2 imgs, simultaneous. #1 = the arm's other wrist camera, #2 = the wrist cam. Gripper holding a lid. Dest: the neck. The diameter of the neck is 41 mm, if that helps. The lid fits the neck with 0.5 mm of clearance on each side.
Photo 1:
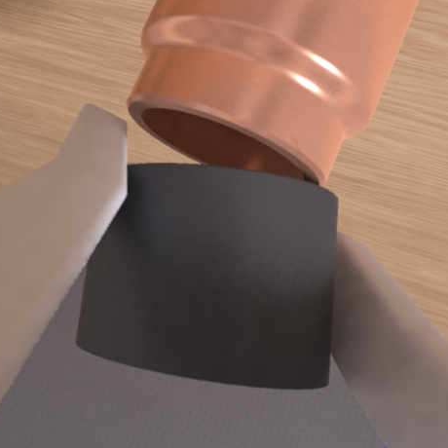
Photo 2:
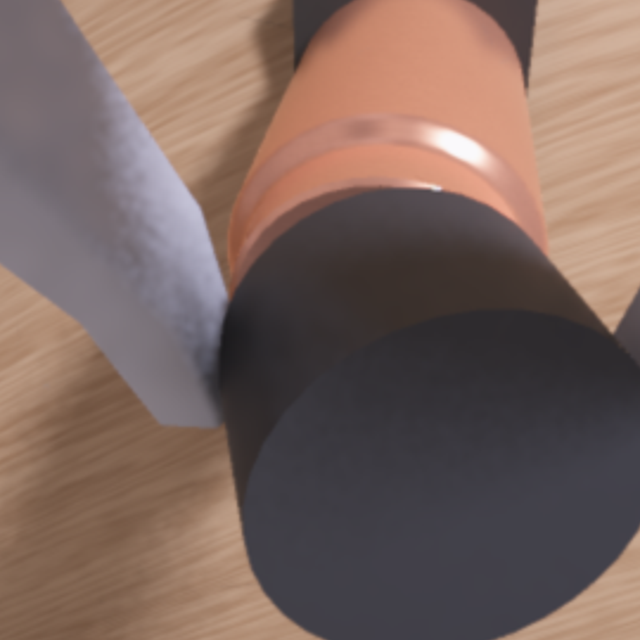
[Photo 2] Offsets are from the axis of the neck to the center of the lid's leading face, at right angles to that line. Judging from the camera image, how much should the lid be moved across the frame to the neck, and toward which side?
2 mm toward the left

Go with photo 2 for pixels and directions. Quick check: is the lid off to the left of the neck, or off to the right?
It's off to the right.

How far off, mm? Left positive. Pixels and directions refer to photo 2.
-2 mm

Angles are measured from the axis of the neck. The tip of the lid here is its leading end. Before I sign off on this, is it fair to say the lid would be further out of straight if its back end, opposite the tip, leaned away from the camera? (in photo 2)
No

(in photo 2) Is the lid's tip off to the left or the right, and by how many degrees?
The left, 15.7°

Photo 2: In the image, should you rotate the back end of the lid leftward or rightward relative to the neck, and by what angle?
Leftward, 15.7°
